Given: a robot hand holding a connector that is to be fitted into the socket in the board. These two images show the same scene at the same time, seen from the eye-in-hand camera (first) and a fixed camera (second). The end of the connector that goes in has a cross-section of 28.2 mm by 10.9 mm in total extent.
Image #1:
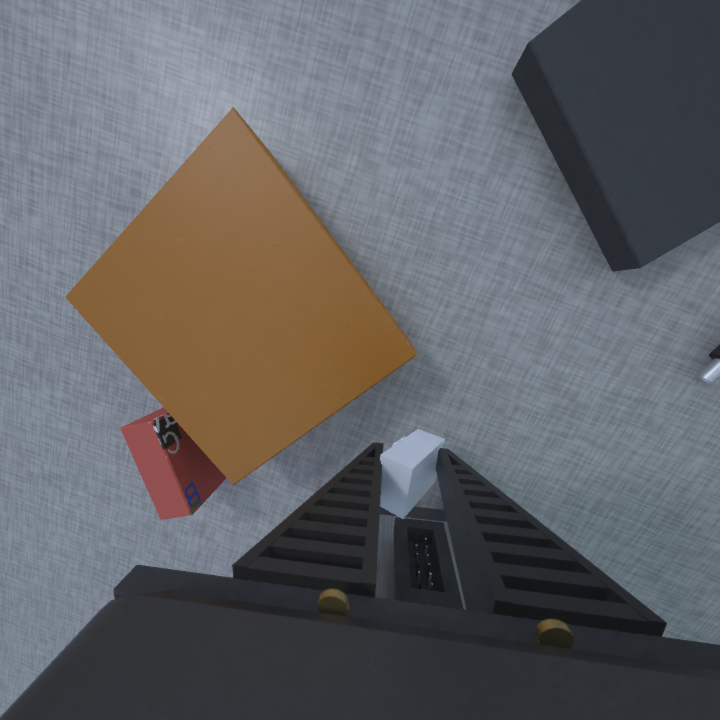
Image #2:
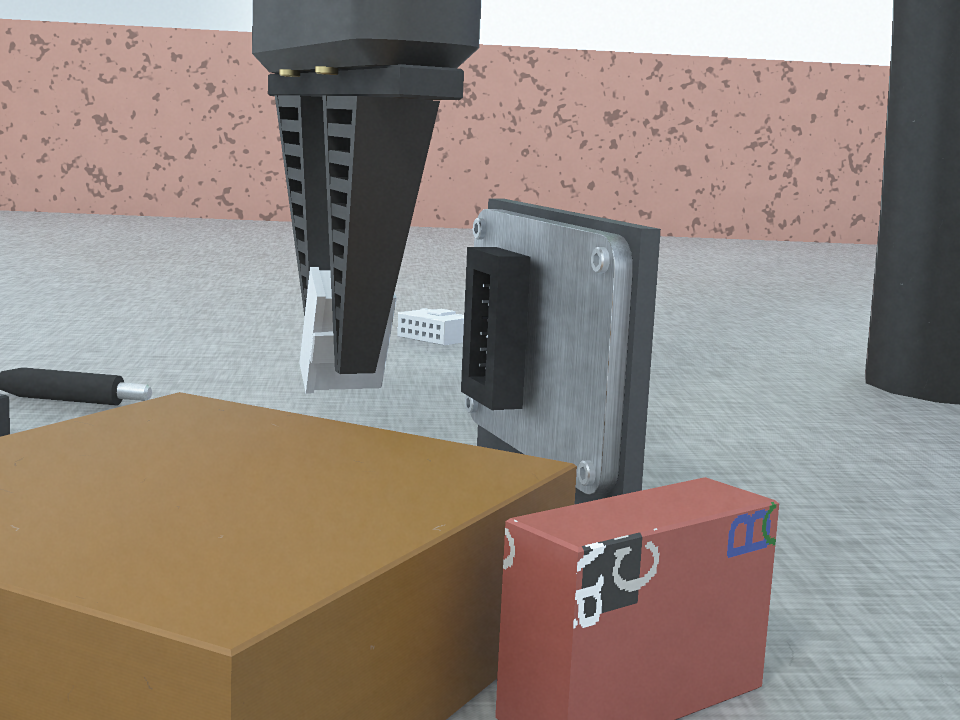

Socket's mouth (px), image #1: (423, 555)
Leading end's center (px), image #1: (407, 492)
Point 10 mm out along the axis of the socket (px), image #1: (425, 534)
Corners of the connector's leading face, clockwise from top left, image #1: (374, 503), (410, 471), (434, 482), (403, 519)
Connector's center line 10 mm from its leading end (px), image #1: (411, 468)
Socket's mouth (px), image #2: (479, 327)
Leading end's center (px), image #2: (385, 330)
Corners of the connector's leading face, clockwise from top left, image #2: (388, 270), (397, 297), (381, 388), (374, 359)
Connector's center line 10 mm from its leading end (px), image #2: (344, 330)
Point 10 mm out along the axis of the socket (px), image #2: (443, 327)
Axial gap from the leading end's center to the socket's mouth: 28.3 mm
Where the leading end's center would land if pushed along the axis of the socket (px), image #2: (492, 327)
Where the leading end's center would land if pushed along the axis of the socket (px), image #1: (401, 555)
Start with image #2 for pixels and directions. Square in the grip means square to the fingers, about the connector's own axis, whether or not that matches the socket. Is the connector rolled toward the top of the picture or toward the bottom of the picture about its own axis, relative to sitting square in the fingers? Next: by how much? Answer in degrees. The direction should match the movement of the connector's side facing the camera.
29° down
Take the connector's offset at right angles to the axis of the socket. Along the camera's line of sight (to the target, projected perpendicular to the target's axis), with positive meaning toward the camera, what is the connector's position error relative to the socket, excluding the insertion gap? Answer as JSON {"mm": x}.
{"mm": 8.7}
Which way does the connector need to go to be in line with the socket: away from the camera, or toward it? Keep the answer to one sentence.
It needs to go away from the camera.
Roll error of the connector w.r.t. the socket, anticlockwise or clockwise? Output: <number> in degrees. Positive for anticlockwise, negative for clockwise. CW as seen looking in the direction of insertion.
-29
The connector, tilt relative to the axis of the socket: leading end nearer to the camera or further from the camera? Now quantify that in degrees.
5° nearer
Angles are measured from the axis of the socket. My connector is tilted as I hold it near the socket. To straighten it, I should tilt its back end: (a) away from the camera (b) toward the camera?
b
